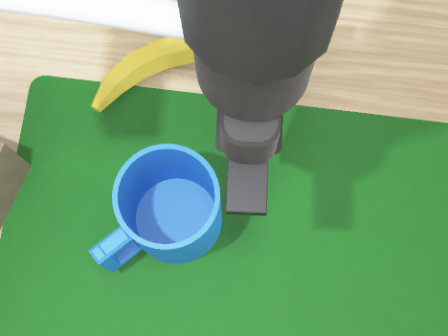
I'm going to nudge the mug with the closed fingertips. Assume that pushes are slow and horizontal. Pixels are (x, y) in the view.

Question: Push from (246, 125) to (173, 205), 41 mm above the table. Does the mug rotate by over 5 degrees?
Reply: No
